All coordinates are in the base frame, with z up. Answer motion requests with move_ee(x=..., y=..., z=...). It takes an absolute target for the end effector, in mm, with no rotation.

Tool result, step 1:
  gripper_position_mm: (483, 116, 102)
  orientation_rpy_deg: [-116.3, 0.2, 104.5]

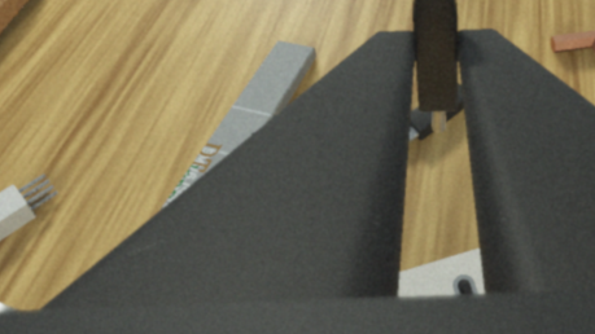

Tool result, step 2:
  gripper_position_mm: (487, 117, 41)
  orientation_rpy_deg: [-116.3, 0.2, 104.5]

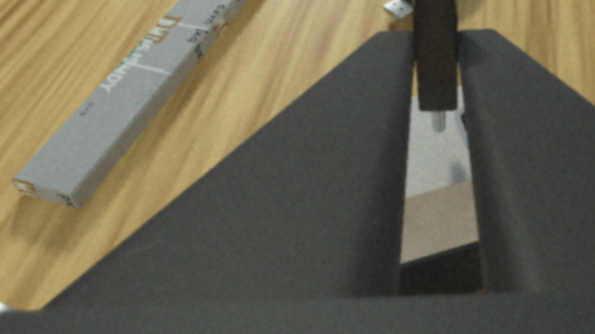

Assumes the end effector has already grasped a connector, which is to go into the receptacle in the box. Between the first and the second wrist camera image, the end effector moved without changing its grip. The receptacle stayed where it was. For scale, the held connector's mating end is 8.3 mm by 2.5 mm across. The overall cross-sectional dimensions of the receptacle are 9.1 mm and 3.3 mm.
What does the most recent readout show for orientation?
[-116.3, 0.2, 104.5]
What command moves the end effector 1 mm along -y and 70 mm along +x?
move_ee(x=557, y=116, z=41)
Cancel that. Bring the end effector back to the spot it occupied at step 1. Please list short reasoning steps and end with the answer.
Now at (487, 117, 41)
Move by (-4, -1, 61)
x: 487 - 4 = 483
y: 117 - 1 = 116
z: 41 + 61 = 102
=> move_ee(x=483, y=116, z=102)
